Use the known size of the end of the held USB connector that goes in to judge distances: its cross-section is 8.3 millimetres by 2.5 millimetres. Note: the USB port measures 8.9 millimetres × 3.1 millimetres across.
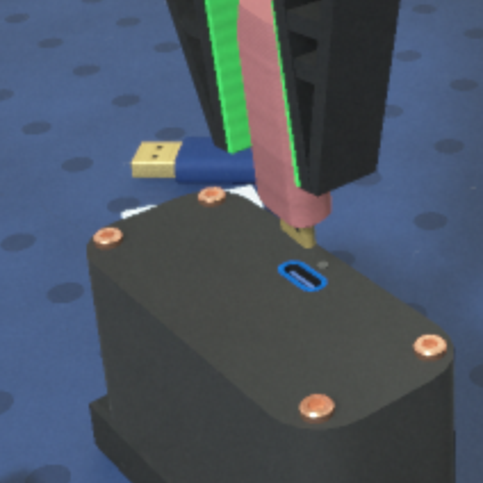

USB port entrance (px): (302, 275)
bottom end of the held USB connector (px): (298, 235)
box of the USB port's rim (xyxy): [283, 264, 321, 288]
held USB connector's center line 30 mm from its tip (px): (282, 91)
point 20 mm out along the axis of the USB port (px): (295, 173)
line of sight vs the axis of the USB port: 57 degrees
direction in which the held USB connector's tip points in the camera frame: [0.03, 0.81, 0.58]
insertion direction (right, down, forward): [0.02, 0.90, 0.43]
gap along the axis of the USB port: 8.0 mm
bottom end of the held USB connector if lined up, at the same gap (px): (299, 236)
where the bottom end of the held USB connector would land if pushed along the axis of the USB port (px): (301, 275)
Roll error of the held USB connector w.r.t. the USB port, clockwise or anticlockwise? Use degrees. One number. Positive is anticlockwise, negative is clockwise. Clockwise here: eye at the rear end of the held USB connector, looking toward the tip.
0
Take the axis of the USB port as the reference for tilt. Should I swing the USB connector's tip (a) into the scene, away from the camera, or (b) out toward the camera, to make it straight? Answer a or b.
b
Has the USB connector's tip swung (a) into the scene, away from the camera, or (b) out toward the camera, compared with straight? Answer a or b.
a
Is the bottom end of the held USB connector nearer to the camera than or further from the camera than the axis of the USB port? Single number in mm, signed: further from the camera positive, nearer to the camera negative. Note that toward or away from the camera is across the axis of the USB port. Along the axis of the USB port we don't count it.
0.2
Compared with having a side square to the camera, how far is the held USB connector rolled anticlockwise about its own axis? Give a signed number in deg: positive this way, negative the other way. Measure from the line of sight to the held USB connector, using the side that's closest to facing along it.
32
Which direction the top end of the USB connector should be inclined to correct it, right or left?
It should be inclined to the right.
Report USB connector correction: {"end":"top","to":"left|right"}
{"end":"top","to":"right"}
